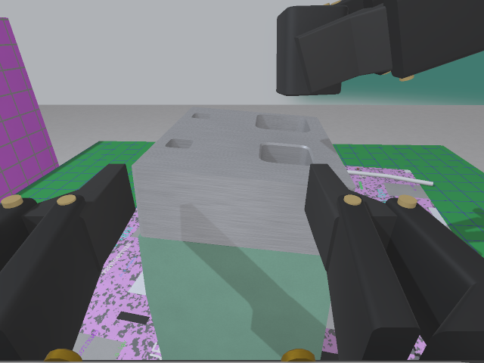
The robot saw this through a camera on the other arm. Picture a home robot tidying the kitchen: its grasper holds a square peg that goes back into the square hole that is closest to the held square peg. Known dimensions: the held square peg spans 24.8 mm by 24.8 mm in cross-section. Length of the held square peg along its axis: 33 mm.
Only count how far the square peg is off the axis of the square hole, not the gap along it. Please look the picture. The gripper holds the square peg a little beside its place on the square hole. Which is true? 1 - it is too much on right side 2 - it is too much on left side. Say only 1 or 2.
1
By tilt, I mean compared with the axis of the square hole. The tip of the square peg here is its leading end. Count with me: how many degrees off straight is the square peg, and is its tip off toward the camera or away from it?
6 degrees, toward the camera.
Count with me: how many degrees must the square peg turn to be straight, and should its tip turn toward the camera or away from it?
6 degrees, away from the camera.
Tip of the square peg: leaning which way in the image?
Right
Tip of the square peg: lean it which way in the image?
Left
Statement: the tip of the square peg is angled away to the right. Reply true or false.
true
